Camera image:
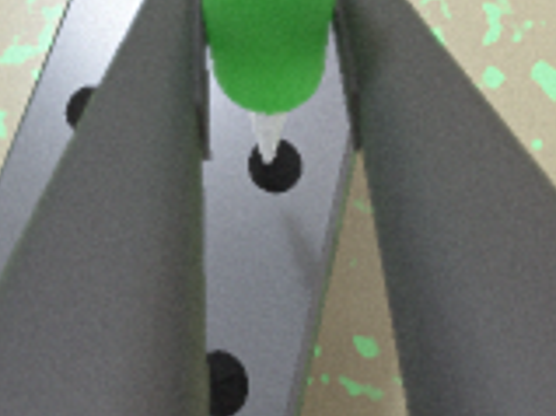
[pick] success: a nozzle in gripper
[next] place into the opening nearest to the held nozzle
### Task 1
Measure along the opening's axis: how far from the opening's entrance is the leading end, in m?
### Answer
Hard to tell from nearly end-on: probably 0.0080 to 0.0310 m. A side view would settle it.
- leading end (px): (267, 157)
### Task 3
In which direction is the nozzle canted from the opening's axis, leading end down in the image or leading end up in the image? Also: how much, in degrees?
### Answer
0°
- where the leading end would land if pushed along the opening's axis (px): (270, 178)
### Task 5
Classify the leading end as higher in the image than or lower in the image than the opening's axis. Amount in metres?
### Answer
lower, 0.0026 m
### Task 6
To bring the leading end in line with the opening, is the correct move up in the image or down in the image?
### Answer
up
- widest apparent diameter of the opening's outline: 56 px
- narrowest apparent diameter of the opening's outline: 54 px
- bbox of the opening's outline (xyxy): [248, 138, 302, 193]
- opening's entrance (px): (275, 165)
